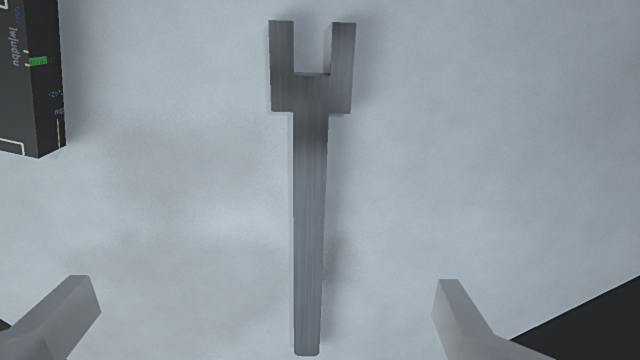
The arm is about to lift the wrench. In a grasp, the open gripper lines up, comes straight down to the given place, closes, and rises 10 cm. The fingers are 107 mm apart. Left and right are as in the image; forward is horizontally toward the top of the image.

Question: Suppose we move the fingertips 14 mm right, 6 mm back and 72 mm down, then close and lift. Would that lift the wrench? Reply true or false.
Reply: true

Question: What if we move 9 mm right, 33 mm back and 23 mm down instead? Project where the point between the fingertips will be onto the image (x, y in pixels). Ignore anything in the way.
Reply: (300, 316)

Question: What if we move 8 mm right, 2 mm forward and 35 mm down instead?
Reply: (298, 230)
